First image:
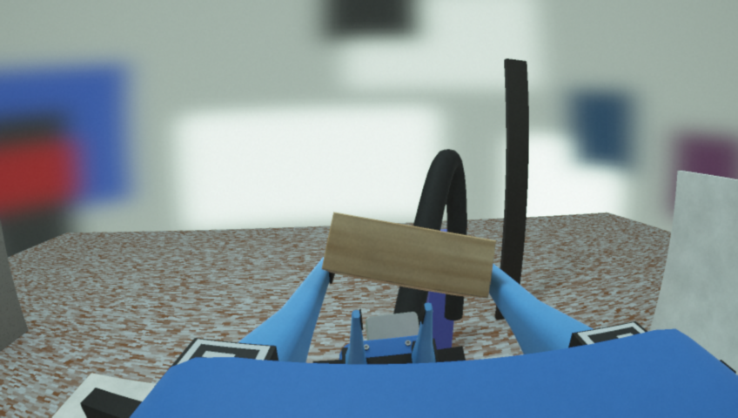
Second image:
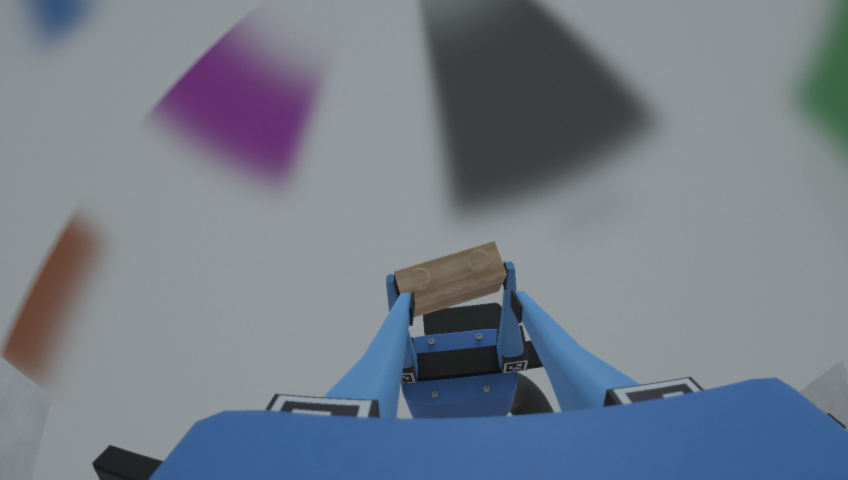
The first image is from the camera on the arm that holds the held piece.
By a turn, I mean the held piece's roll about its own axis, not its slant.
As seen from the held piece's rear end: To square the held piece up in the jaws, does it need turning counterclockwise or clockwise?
counterclockwise

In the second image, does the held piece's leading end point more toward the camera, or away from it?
toward

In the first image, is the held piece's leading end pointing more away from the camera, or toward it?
away

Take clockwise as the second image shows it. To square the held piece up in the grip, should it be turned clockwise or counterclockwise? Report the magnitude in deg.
clockwise, 11.2°
